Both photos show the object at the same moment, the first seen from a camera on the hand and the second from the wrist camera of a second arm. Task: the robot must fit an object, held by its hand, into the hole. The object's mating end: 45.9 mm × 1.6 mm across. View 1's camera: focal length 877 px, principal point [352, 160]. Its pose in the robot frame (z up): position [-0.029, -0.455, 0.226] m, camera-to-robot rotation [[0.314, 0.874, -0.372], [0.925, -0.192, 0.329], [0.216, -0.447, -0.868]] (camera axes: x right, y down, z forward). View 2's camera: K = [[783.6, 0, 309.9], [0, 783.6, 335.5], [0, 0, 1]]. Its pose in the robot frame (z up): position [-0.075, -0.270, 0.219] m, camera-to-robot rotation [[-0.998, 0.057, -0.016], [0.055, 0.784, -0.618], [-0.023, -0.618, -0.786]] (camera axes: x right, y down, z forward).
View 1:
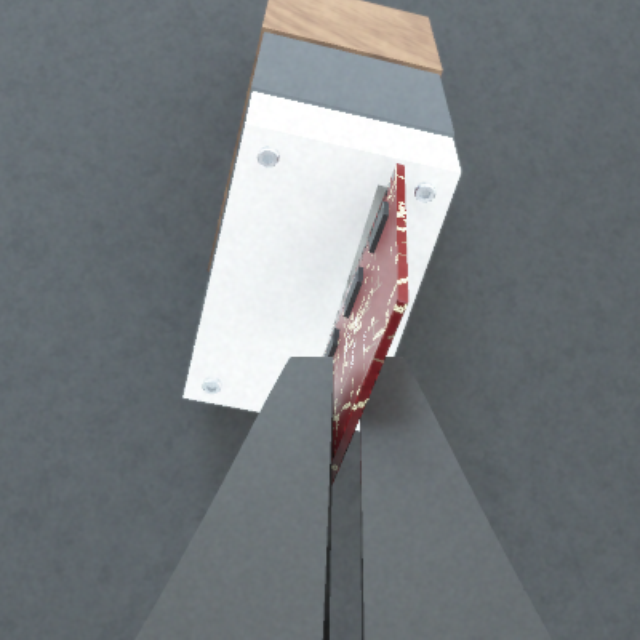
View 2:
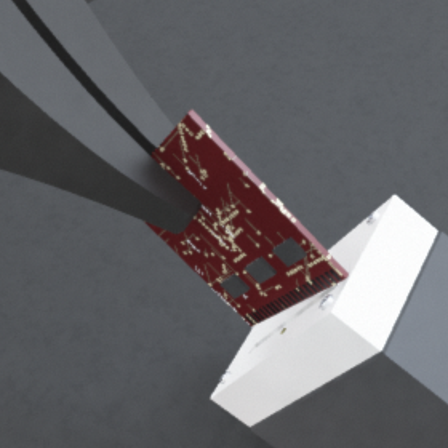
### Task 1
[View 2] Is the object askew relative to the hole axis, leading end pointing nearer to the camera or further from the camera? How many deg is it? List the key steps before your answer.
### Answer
If it were straight, the object would be seen about 79° from end-on
It's seen about 78° from end-on
Its tail end leans 79 - 78 = 1° nearer to the camera, so its leading end points further from the camera
Final answer: 1 deg further
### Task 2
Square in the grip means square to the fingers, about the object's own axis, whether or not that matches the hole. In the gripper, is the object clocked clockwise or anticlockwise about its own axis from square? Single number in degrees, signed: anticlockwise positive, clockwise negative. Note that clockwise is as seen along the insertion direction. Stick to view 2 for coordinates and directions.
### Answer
-19
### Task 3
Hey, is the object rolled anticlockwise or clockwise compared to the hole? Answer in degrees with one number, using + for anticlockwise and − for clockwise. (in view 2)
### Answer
-4
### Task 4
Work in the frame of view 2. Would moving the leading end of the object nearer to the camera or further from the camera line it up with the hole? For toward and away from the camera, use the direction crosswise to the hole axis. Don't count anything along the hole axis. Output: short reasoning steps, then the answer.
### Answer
View 2: leading end at [296, 303], hole at [290, 319]
View 1: leading end at [361, 265], hole at [354, 285]
Let g be the gap along the axis, d the offset away from view 2's camera, and s the offset downward in view 2
s ≈ -4.1 mm
In view 2 it looks 1.3 mm out along the axis: 0.98 g + 0.19 d = 1.3
In view 1 it looks 1.4 mm across the axis (right is positive): -0.78 d + 0.62 s = 1.4
Solving: g = 2.3 mm, d = -5.1 mm
Final answer: further
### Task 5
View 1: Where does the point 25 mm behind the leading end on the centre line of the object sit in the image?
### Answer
[355, 334]
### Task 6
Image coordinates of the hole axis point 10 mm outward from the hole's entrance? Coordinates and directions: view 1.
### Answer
[354, 315]
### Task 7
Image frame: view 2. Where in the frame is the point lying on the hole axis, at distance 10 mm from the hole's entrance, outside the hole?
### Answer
[260, 296]
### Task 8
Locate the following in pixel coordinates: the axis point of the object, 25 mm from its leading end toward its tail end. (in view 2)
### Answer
[226, 233]
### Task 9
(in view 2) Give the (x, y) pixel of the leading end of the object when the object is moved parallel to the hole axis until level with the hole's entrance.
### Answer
[303, 309]
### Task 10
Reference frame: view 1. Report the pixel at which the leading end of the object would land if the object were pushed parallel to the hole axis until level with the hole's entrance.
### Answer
[360, 258]
